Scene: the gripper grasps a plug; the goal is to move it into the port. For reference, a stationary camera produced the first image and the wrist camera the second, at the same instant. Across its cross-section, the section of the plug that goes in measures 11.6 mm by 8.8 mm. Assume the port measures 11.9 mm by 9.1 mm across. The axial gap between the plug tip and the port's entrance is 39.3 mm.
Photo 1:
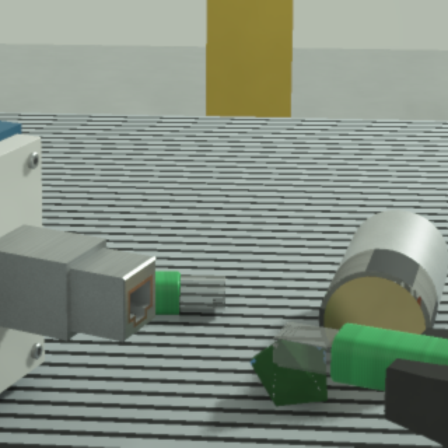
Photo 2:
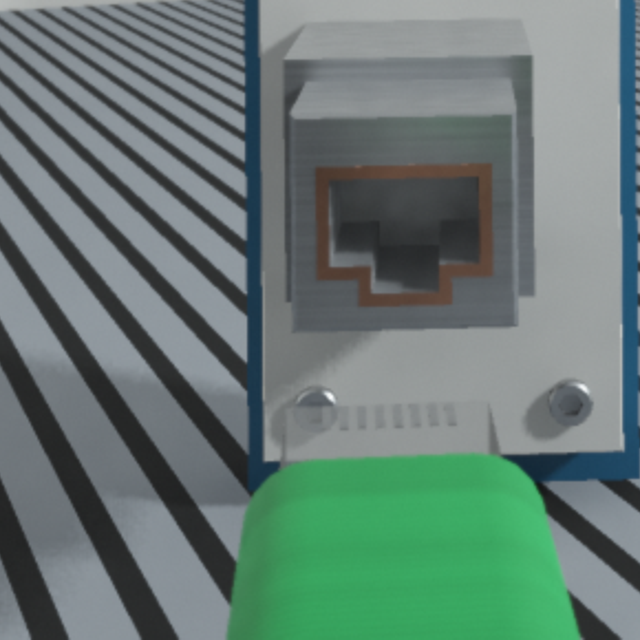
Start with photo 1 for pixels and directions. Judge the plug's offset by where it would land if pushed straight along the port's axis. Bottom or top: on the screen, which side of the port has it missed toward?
bottom

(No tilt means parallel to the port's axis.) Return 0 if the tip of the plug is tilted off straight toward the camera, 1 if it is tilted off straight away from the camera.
0

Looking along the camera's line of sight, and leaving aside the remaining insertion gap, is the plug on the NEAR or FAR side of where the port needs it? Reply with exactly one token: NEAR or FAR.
FAR
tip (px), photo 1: (280, 341)
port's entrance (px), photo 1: (140, 298)
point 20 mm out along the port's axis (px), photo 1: (209, 312)
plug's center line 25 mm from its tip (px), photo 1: (378, 358)
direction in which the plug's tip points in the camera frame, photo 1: [-0.91, -0.09, 0.41]
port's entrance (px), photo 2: (404, 221)
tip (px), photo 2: (387, 459)
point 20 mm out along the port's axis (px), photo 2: (396, 291)
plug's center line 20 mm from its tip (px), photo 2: (397, 621)
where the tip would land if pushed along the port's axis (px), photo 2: (406, 275)
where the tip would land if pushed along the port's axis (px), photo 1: (140, 314)

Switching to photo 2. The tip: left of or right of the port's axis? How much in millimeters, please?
right, 0.1 mm
